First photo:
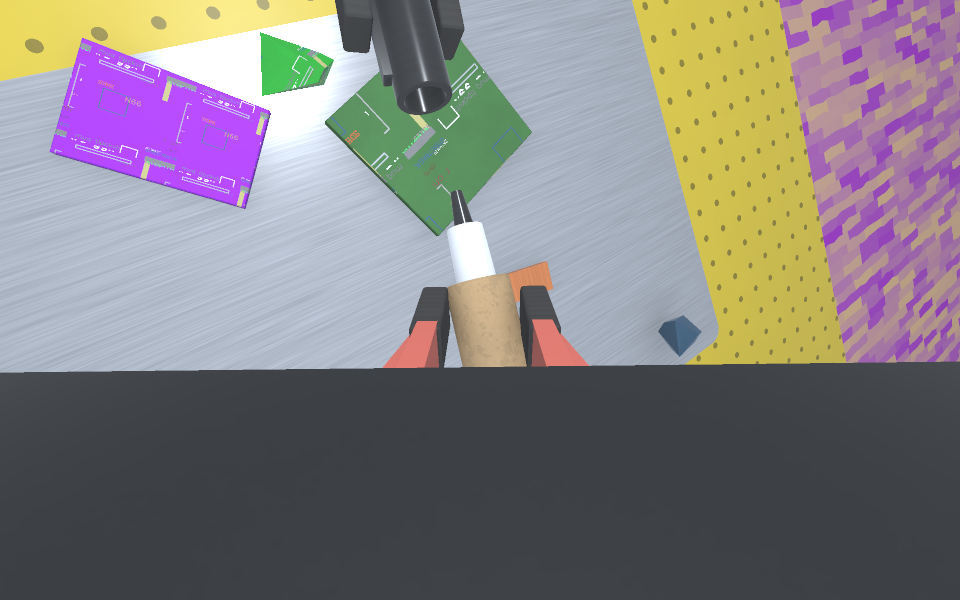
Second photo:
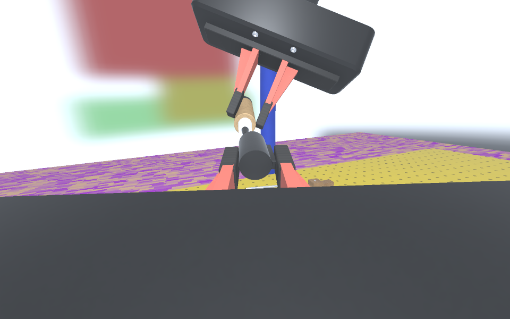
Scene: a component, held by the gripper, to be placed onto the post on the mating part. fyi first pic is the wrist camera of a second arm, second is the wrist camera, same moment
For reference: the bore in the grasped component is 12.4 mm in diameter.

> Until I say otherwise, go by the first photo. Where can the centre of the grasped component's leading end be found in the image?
[425, 99]
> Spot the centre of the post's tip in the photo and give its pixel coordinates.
[456, 192]
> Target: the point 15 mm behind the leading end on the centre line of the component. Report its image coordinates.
[413, 50]
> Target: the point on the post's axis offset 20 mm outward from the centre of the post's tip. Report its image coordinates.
[441, 127]
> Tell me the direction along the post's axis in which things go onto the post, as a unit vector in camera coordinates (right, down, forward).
[0.23, 0.97, -0.04]
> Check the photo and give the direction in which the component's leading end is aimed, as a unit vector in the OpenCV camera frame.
[0.24, 0.97, -0.02]
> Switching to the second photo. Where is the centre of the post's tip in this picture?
[245, 134]
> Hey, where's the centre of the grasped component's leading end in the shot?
[251, 143]
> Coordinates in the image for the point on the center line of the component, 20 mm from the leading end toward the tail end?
[254, 156]
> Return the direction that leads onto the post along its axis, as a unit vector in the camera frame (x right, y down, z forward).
[-0.05, -0.44, 0.90]
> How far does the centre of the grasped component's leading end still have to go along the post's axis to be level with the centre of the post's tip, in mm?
26.9 mm
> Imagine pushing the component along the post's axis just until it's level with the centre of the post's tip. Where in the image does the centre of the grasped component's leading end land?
[250, 130]
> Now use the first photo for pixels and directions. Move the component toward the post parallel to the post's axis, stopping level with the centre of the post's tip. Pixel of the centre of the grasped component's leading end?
[445, 189]
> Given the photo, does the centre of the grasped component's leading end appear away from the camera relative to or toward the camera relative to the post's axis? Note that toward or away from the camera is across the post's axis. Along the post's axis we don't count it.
Toward
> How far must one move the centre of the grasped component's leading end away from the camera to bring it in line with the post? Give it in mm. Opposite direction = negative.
+4.5
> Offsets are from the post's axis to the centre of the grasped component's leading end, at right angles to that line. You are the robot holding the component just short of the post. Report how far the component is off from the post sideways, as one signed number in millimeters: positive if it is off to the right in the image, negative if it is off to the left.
-2.7 mm
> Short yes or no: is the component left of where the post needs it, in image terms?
Yes
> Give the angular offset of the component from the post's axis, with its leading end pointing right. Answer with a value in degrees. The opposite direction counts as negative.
+1
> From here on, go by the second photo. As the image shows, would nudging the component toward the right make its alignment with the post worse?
Yes
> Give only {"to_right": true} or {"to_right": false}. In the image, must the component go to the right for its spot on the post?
{"to_right": false}
